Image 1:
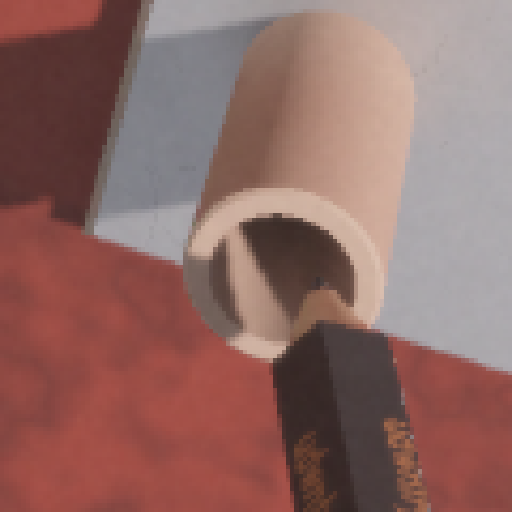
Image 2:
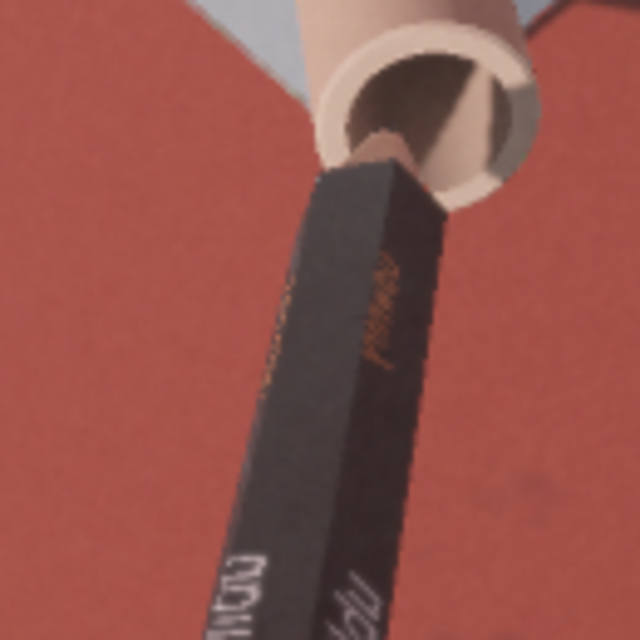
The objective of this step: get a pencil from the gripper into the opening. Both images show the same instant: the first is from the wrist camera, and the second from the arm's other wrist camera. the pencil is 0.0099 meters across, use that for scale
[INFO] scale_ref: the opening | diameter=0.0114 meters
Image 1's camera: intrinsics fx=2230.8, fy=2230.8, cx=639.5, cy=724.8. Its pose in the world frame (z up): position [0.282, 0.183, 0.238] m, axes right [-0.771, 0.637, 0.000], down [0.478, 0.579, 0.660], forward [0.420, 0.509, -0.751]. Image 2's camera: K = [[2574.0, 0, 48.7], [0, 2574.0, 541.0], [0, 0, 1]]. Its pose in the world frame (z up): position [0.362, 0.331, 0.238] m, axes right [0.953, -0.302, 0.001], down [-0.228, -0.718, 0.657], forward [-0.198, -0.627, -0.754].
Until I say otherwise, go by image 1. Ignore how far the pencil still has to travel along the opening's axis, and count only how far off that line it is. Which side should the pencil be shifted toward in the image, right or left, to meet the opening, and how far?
Left, 2.6 mm
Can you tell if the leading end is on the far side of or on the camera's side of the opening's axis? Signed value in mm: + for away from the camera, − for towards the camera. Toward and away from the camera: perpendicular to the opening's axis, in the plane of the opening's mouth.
-1.3
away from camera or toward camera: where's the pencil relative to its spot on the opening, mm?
toward camera, 1.3 mm
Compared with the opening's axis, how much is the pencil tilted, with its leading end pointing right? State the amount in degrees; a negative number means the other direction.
-12
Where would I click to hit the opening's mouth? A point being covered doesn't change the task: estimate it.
(283, 280)
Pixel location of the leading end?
(317, 283)
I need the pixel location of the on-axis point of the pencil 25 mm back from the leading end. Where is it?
(355, 469)
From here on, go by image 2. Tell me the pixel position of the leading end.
(389, 128)
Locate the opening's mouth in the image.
(428, 124)
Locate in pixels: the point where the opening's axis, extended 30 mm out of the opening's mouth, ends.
(484, 393)
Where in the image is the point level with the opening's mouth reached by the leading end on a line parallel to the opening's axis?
(387, 117)
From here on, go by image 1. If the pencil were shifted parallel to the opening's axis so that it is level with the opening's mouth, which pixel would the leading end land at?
(319, 274)
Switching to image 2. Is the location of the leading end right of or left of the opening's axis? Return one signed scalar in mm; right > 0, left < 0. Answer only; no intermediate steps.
-2.6
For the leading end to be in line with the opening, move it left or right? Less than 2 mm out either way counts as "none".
right
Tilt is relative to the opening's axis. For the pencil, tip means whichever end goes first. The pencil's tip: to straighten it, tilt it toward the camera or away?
Toward, by 7°.
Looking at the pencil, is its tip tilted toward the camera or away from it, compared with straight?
away
